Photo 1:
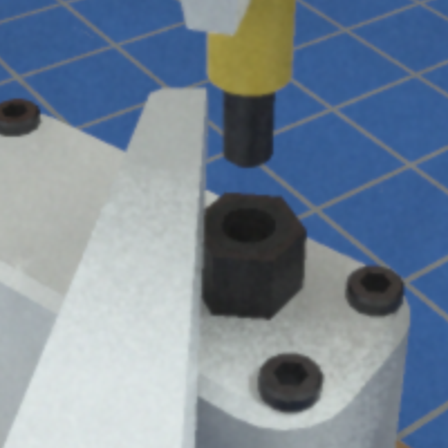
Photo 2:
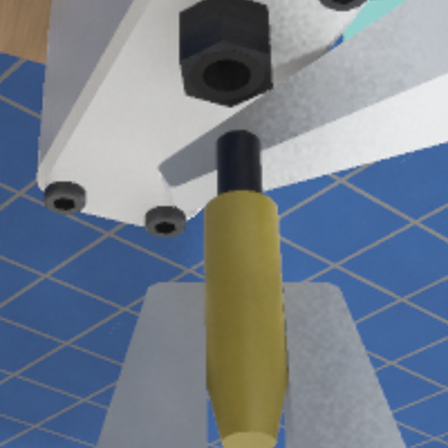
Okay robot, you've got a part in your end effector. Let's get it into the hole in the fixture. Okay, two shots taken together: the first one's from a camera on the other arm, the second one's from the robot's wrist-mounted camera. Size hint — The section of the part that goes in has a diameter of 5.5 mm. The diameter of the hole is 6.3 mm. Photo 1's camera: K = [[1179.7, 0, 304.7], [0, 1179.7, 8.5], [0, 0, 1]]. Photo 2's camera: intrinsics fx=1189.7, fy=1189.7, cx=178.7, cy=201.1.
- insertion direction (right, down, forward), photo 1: [-0.05, 0.88, 0.48]
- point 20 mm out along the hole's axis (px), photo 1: [252, 76]
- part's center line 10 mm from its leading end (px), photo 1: [249, 80]
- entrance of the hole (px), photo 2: [226, 75]
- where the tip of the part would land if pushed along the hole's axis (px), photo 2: [235, 75]
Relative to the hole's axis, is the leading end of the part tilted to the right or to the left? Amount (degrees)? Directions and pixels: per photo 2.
0°
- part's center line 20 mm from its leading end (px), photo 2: [243, 276]
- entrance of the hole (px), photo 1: [248, 225]
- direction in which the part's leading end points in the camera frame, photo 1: [-0.05, 0.88, 0.48]
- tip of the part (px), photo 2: [238, 138]
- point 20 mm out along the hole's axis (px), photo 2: [230, 202]
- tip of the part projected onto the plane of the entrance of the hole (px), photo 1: [245, 231]
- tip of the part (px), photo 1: [247, 157]
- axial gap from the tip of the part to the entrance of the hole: 10.3 mm
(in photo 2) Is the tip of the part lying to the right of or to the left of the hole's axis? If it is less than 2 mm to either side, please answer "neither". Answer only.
neither
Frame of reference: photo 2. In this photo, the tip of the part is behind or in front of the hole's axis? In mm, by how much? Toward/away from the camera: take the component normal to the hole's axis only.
0.1 mm behind
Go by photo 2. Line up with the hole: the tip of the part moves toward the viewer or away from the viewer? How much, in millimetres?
0.1 mm toward
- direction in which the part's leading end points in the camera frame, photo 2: [0.00, -0.82, 0.57]
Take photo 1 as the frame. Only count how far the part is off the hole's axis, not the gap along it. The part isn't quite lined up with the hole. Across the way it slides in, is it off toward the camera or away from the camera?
toward
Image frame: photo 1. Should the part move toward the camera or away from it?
away
